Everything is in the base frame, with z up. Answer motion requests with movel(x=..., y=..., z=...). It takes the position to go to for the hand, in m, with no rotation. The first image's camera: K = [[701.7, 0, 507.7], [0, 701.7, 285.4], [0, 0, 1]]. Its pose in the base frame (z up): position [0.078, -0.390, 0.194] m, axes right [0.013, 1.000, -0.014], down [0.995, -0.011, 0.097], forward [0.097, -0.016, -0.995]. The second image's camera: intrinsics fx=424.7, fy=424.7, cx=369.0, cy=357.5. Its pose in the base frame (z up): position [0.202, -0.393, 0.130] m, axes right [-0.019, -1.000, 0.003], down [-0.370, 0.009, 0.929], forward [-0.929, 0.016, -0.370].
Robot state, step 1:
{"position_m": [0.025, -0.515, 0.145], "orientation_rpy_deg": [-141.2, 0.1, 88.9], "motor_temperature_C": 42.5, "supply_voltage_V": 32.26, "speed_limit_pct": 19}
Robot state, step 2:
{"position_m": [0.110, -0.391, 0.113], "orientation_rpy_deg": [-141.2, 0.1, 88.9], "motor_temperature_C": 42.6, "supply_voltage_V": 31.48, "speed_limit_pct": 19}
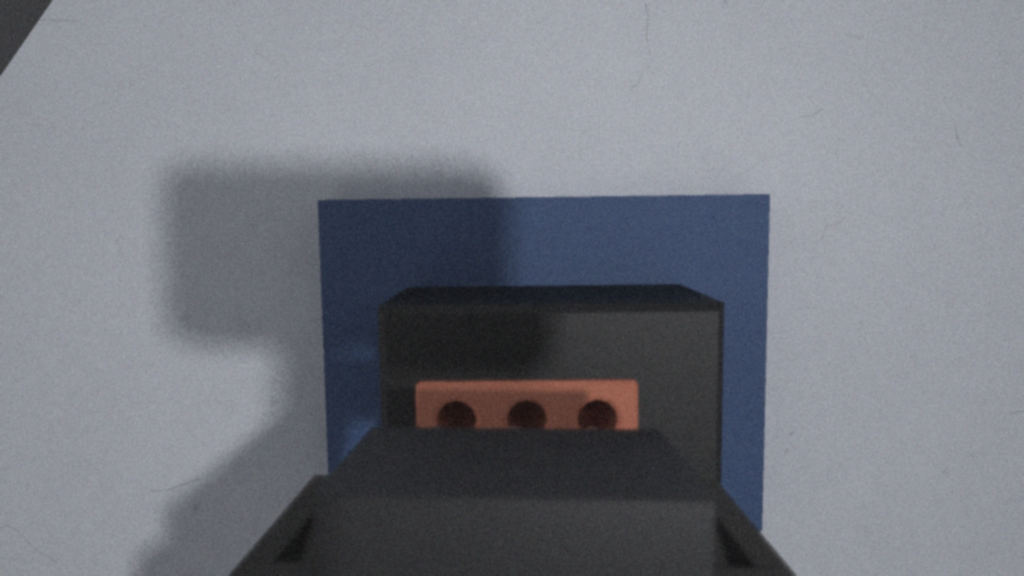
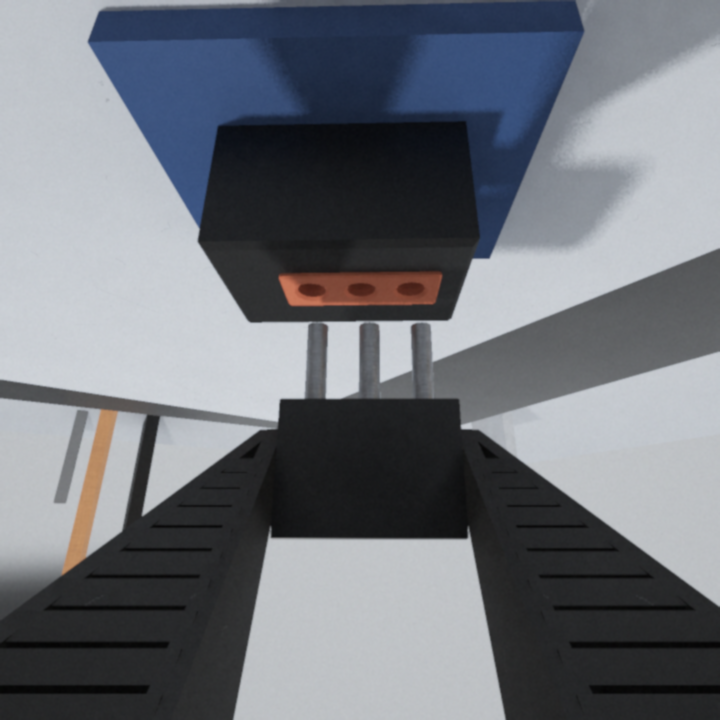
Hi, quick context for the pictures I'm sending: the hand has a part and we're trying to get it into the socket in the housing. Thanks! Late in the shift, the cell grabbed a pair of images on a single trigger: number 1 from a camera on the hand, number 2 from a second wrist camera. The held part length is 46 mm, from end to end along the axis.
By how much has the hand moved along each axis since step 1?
[0.085, 0.124, -0.032]
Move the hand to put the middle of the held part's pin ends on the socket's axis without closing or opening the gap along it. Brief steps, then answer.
Now at [0.110, -0.391, 0.113]
Move by [0.000, 0.002, 0.000]
x: 0.110 + 0.000 = 0.110
y: -0.391 + 0.002 = -0.389
z: 0.113 + 0.000 = 0.113
Answer: movel(x=0.110, y=-0.389, z=0.113)
